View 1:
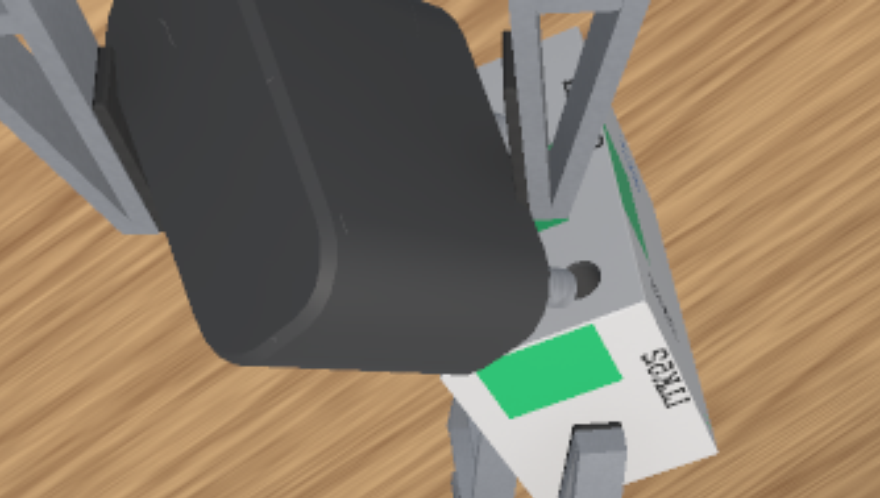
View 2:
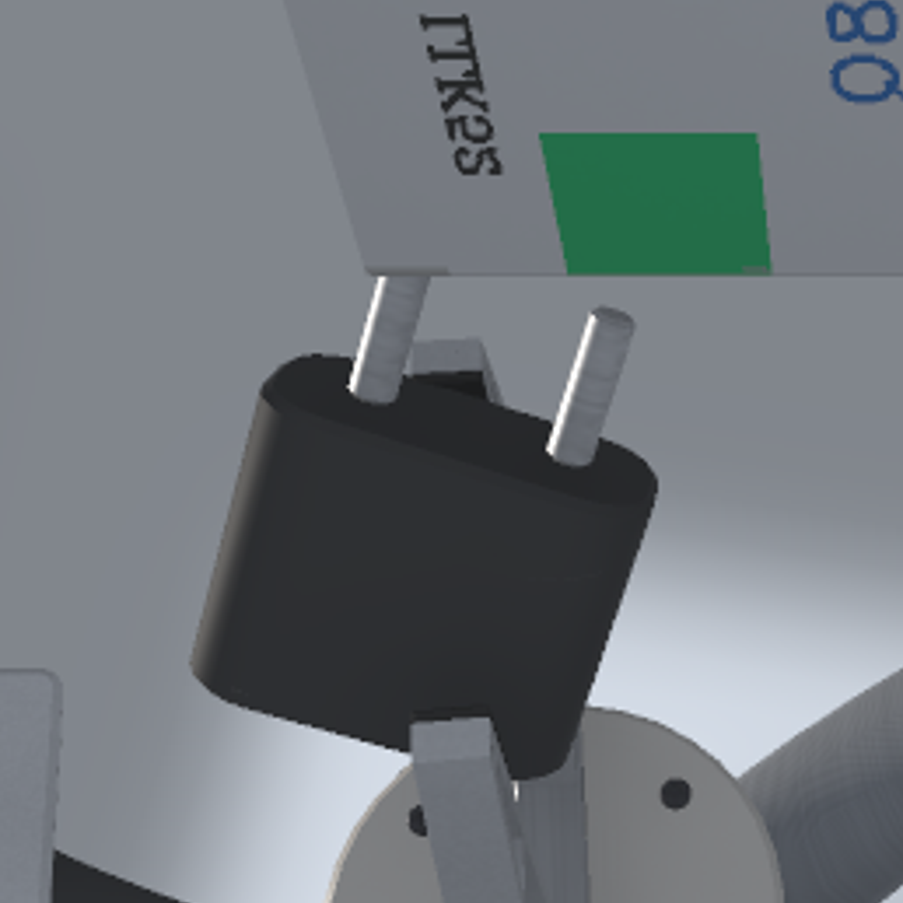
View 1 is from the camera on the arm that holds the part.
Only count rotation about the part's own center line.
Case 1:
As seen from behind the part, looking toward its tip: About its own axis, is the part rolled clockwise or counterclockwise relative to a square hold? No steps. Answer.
Counterclockwise
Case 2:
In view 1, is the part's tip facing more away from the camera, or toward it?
Away
